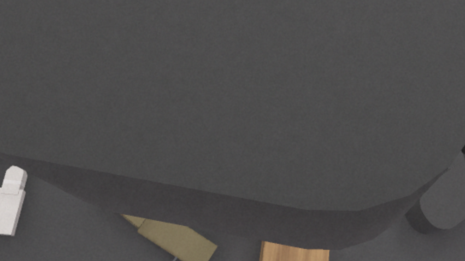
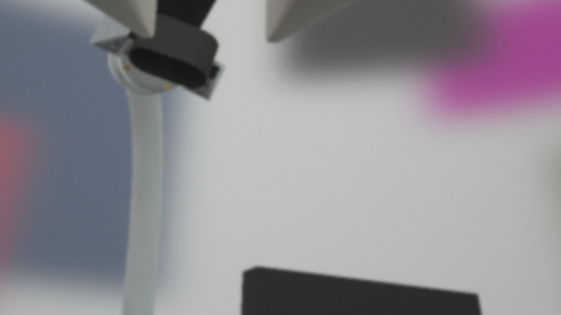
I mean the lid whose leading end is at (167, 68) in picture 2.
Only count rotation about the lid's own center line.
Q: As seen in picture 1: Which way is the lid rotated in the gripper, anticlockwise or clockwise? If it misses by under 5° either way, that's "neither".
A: clockwise

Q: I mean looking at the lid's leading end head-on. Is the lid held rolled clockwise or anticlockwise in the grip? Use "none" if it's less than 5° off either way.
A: anticlockwise

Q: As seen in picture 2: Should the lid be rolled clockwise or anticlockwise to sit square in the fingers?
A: clockwise

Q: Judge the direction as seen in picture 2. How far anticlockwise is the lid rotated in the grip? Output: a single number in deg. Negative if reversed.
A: 13
